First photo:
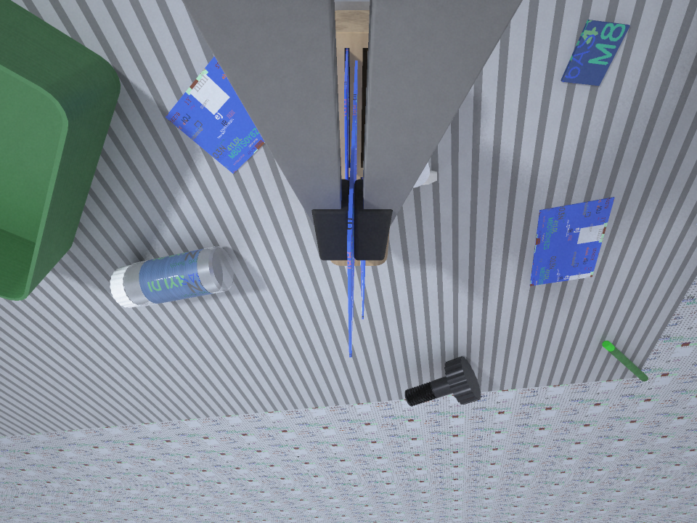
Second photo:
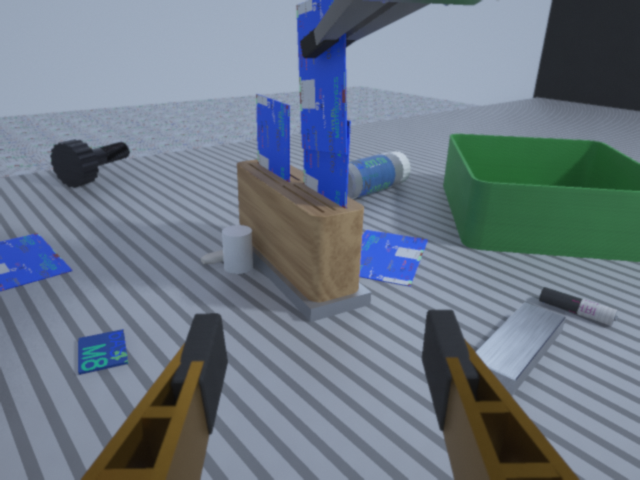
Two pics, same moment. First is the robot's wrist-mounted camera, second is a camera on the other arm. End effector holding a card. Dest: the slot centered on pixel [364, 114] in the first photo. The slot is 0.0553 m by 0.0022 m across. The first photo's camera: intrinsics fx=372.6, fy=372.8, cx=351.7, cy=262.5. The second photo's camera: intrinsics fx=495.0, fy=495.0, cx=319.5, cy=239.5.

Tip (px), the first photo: [355, 130]
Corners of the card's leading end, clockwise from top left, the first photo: [355, 64], [357, 64], [356, 181], [354, 181]
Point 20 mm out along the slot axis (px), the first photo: [365, 131]
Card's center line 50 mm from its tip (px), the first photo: [353, 216]
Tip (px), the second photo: [322, 151]
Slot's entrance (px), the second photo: [312, 196]
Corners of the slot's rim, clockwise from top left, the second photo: [291, 184], [294, 184], [336, 210], [333, 210]
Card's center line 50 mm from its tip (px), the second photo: [320, 64]
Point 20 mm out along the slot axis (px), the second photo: [313, 165]
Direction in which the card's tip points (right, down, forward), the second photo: [0.03, 0.96, 0.27]
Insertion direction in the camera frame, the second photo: [-0.03, 0.91, 0.41]
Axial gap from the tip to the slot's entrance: 29.4 mm
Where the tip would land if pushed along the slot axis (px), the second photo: [321, 197]
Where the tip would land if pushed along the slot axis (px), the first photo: [355, 105]
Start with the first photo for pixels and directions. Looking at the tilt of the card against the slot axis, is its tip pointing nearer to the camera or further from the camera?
Nearer
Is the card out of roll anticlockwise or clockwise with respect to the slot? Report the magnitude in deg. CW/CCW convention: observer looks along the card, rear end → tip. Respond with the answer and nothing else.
0°
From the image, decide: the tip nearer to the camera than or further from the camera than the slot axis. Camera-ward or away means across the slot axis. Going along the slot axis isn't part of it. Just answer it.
Nearer
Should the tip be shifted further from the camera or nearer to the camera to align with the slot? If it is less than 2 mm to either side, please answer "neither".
Further
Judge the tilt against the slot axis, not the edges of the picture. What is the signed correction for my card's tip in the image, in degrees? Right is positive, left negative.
-2°
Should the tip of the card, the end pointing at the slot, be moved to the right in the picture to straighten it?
No
